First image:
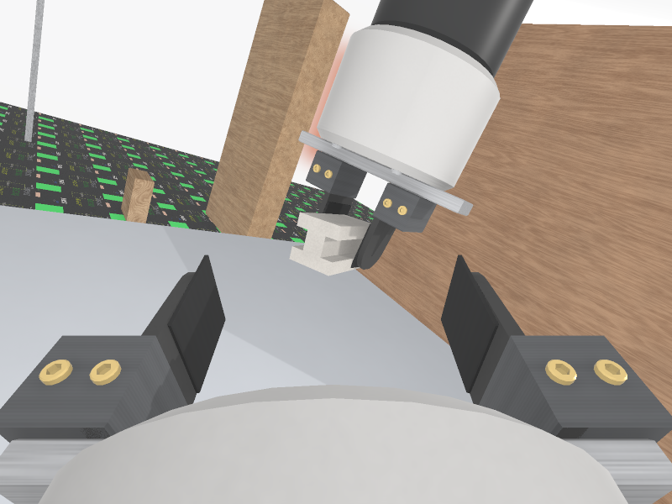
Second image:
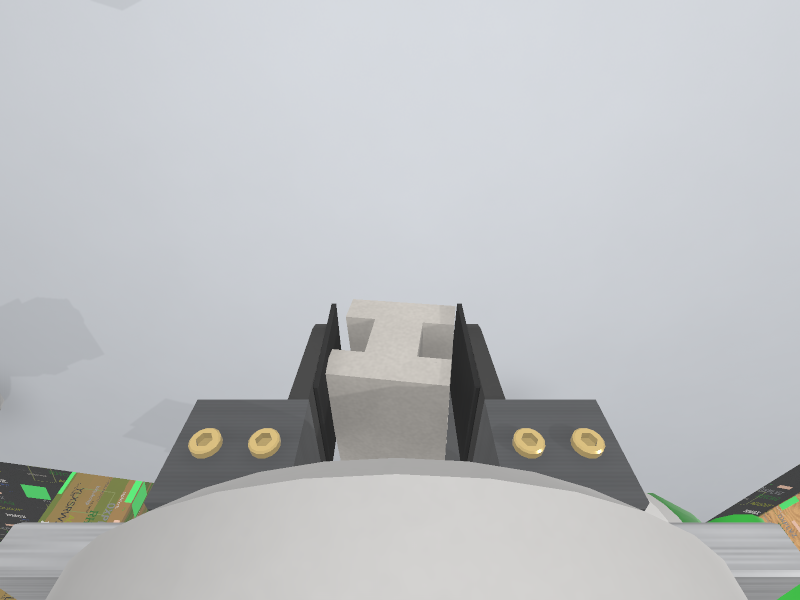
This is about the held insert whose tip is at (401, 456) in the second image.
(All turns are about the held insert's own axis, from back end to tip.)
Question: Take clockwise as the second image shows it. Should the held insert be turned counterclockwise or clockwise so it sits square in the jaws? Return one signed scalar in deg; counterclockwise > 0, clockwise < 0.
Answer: 9
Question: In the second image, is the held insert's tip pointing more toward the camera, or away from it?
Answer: Away
